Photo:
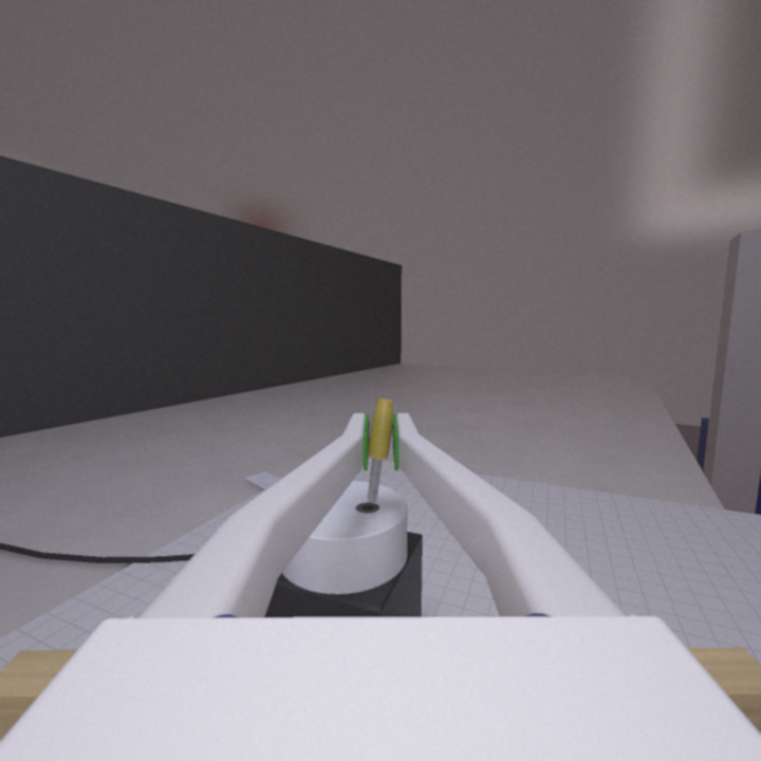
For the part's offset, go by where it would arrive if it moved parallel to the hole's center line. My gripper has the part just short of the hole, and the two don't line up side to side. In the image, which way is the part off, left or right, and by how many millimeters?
Right, 1.7 mm
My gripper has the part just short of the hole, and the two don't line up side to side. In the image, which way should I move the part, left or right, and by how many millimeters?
Left, 1.7 mm
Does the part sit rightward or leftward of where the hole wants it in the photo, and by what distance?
Rightward, 1.7 mm
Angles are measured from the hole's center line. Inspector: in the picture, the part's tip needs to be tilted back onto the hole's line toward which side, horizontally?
Right
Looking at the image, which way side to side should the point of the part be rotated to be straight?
Right
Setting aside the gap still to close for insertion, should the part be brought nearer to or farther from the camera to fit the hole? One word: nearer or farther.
farther
